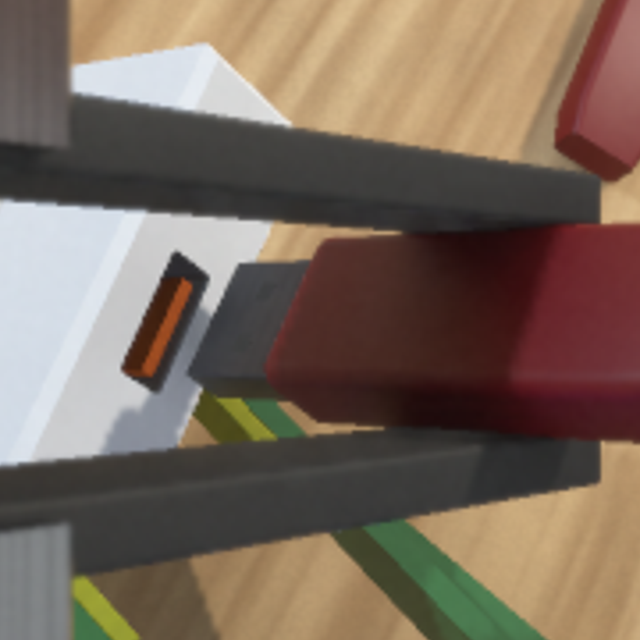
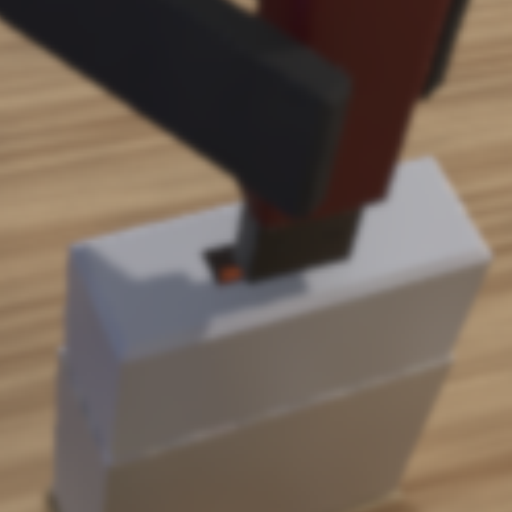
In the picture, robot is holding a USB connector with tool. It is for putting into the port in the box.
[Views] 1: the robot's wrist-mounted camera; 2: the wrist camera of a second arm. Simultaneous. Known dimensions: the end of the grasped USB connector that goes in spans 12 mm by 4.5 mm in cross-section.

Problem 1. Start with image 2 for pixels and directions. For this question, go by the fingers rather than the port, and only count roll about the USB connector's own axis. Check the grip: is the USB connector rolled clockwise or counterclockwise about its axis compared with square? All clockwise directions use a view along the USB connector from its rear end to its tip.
clockwise
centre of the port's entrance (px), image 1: [166, 322]
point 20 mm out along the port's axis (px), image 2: [289, 132]
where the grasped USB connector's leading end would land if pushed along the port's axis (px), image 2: [286, 278]
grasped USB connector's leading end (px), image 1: [226, 329]
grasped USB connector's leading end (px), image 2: [291, 257]
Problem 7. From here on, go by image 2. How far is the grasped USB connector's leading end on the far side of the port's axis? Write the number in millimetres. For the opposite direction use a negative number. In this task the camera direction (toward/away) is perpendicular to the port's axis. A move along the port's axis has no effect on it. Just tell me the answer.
-2.3
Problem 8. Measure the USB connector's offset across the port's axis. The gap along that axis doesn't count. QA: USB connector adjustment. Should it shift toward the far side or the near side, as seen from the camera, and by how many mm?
Far side, 2.3 mm
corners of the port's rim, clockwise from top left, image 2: [198, 250], [304, 223], [324, 259], [217, 287]
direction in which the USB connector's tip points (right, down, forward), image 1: [-0.80, 0.00, 0.60]
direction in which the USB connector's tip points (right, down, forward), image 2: [-0.21, 0.55, 0.81]
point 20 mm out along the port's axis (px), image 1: [328, 323]
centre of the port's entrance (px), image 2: [262, 254]
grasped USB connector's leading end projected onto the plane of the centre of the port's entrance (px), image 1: [199, 329]
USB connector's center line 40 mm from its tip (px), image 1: [595, 331]
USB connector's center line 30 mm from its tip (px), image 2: [339, 54]
